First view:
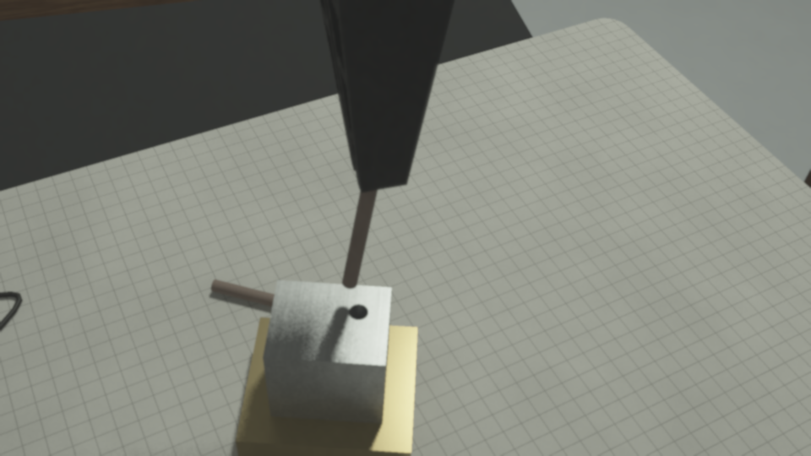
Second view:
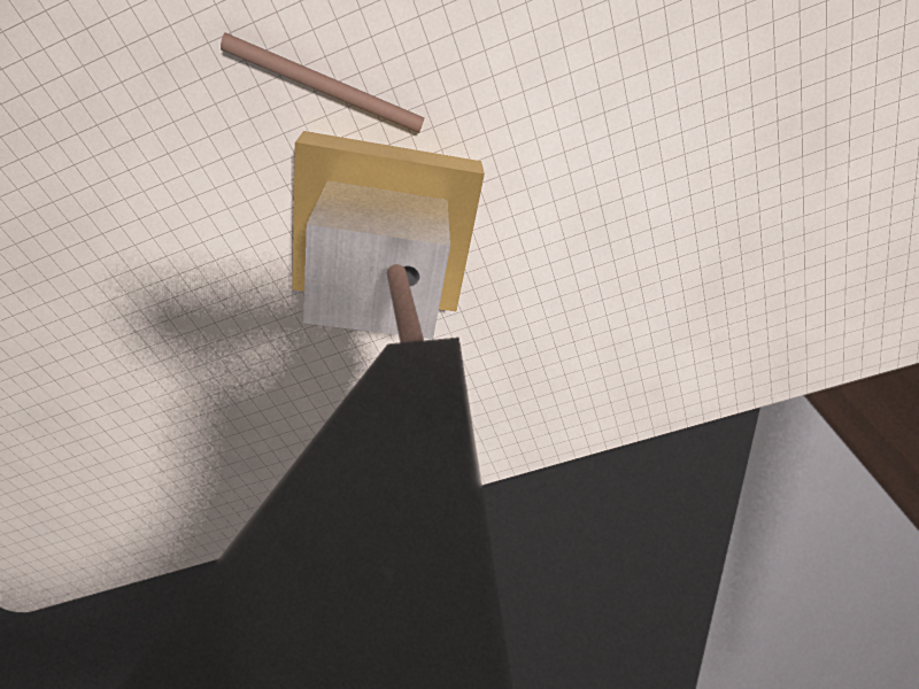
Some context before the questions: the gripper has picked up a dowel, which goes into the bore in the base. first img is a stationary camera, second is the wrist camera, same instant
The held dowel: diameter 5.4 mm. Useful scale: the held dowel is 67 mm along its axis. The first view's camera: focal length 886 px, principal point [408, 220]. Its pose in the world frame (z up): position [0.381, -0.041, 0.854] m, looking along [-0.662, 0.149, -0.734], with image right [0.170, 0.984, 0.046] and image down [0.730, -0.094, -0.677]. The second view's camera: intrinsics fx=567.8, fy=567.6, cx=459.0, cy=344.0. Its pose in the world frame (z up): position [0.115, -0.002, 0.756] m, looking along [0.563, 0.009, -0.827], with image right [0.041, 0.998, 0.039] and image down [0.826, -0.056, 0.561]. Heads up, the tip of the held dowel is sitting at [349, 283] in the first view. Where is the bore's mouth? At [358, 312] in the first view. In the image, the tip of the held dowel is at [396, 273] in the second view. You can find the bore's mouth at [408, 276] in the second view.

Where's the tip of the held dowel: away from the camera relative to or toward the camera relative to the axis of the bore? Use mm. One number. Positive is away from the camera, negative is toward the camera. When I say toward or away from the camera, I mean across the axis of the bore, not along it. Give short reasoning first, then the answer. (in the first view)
The first view: tip at [349, 283], bore at [358, 312]
The second view: tip at [396, 273], bore at [408, 276]
Let g be the gap along the axis, d the offset away from the first view's camera, and s the offset to the right in the first view
s ≈ -3.2 mm
In the first view it looks 10.1 mm out along the axis: 0.6 g + 0.8 d + 0.01 s = 10.1
In the second view it looks -0.7 mm out along the axis: 0.46 g - 0.89 d - 0.03 s = -0.7
Solving: g = 9.3 mm, d = 5.7 mm
So: +5.7

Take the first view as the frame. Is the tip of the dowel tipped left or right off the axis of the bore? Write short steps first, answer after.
Tip at [349, 283]
30 mm back along its center line: [362, 222]
If it were straight, that would be at [349, 225]
The difference has a component of 13.1 px right
At about 3.06 px/mm, that's 13.1 / 3.06 = 4.3 mm
Its back end leans asin(4.3 / 30) = 8° that way, so its tip points left
So: Left

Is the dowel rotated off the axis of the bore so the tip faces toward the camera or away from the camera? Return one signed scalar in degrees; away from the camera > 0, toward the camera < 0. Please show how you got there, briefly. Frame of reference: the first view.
Tip at [349, 283]
30 mm back along its center line: [362, 222]
If it were straight, that would be at [349, 225]
The difference has a component of 4.4 px away from the camera
At about 2.26 px/mm, that's 4.4 / 2.26 = 1.9 mm
Its back end leans asin(1.9 / 30) = 4° that way, so its tip points toward the camera
So: -4

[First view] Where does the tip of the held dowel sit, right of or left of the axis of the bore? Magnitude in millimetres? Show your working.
Tip at [349, 283], bore at [358, 312]
Gap along the axis ≈ 9.3 mm
Pushed straight in, it lands at [349, 299]
Its miss has a component of 9.0 px left
Scale that way ≈ 2.81 px/mm
Offset = 9.0 / 2.81 = 3.2 mm
So: Left, 3.2 mm

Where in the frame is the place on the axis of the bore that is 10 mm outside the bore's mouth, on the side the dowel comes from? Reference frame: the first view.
[358, 294]

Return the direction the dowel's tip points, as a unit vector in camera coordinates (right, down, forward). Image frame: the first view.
[-0.19, 0.72, 0.67]

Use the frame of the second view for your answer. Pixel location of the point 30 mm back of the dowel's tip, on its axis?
[407, 323]

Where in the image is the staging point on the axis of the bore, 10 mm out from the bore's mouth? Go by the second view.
[406, 292]

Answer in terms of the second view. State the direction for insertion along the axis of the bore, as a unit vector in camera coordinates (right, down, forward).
[-0.04, -0.56, 0.83]

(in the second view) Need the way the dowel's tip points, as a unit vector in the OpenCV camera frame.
[-0.19, -0.51, 0.84]

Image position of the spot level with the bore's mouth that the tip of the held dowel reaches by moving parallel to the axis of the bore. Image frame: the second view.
[398, 258]

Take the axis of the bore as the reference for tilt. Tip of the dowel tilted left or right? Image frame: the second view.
Left

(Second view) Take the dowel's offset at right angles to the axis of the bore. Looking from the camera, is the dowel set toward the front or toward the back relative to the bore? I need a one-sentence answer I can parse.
It is set toward the front.

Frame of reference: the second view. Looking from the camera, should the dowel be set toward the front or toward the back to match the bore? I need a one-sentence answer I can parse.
It should be set toward the back.
